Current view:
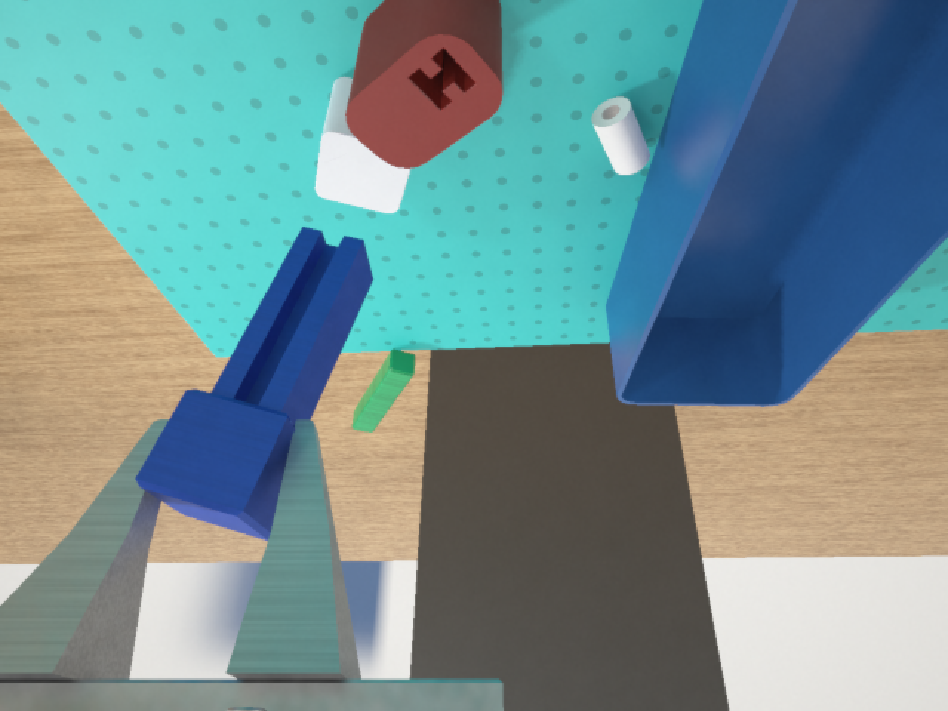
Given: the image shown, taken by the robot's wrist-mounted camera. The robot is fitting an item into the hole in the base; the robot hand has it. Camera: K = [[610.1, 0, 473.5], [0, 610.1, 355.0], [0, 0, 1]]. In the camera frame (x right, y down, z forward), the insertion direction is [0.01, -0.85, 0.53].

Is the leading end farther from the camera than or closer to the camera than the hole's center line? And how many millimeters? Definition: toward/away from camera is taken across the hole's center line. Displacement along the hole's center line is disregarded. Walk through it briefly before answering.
Leading end at [339, 253], hole at [442, 81]
Gap along the axis ≈ 76.3 mm
Pushed straight in, it lands at [373, 59]
Its miss has a component of 7.9 px closer to the camera
Scale that way ≈ 3.03 px/mm
Offset = 7.9 / 3.03 = 2.6 mm
Answer: Closer, 2.6 mm
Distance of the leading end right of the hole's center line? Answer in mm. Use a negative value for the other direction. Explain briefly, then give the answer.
Leading end at [339, 253], hole at [442, 81]
Gap along the axis ≈ 76.3 mm
Pushed straight in, it lands at [373, 59]
Its miss has a component of 70.9 px left
Scale that way ≈ 3.37 px/mm
Offset = 70.9 / 3.37 = 21.0 mm
Answer: -21.0
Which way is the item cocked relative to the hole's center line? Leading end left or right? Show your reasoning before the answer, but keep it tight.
Leading end at [339, 253]
50 mm back along its center line: [240, 452]
If it were straight, that would be at [304, 456]
The difference has a component of 67.3 px left
At about 5.48 px/mm, that's 67.3 / 5.48 = 12.3 mm
Its rear end leans asin(12.3 / 50) = 14° that way, so its leading end points right
Answer: Right
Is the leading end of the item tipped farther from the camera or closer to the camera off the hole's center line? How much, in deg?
Closer, 6°
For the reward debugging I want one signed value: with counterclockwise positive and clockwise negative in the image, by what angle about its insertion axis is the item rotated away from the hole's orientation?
-40°
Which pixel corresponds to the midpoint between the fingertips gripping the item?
[237, 423]
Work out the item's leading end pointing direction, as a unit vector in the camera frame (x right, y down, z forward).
[0.27, -0.84, 0.47]
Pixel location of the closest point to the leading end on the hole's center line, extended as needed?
[428, 273]
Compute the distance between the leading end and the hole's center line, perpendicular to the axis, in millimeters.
21.2 mm
